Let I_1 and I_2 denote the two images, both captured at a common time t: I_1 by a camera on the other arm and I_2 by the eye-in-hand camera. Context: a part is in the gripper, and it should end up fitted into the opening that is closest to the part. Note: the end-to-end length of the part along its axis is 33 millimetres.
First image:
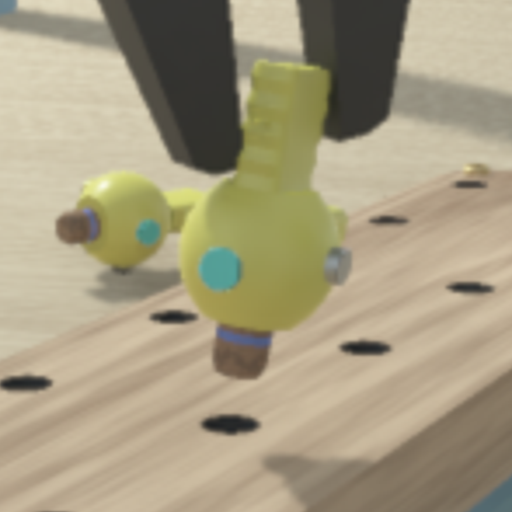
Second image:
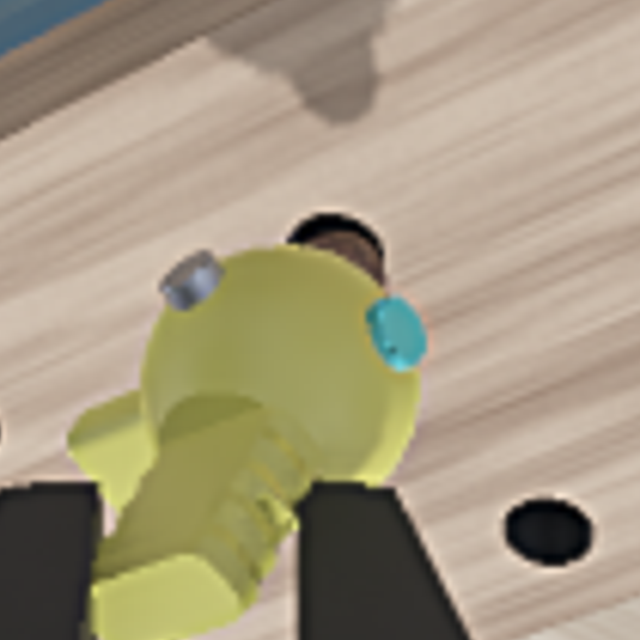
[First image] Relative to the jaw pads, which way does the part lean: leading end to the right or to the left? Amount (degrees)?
19° left

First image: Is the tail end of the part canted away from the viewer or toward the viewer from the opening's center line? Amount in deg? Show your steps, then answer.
If it were straight, the part would be seen about 72° from end-on
It's seen about 77° from end-on
Its tail end leans 77 - 72 = 5° away from the viewer, so its leading end points toward the viewer
Final answer: 5° away

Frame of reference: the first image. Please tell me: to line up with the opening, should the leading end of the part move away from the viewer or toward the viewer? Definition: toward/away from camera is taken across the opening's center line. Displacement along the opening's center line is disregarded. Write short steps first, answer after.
The first image: leading end at (236, 373), opening at (230, 424)
The second image: leading end at (348, 262), opening at (335, 253)
Let g be the gap along the axis, d the offset away from the first image's camera, and s the offset to the right in the first image
s ≈ 0.6 mm
In the first image it looks 5.5 mm out along the axis: 0.94 g + 0.33 d = 5.5
In the second image it looks 0.4 mm out along the axis: 0.61 g + 0.76 d - 0.22 s = 0.4
Solving: g = 7.8 mm, d = -5.6 mm
Final answer: away

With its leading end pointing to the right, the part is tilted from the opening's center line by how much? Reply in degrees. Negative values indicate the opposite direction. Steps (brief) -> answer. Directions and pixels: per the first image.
Leading end at (236, 373)
30 mm back along its center line: (288, 96)
If it were straight, that would be at (241, 95)
The difference has a component of 47.9 px to the right
At about 9.77 px/mm, that's 47.9 / 9.77 = 4.9 mm
Its tail end leans asin(4.9 / 30) = 9° that way, so its leading end points to the left
Final answer: -9

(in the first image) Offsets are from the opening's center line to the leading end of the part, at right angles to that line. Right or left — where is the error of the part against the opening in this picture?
Right

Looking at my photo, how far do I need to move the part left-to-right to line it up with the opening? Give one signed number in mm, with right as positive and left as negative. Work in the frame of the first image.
-0.6 mm
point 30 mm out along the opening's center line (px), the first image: (234, 161)
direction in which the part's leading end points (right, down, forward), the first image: [-0.14, 0.95, 0.28]
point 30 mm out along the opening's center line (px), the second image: (263, 553)
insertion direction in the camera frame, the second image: [0.15, -0.53, 0.83]
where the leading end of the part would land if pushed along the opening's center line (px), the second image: (364, 194)
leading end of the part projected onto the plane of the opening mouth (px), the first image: (235, 441)
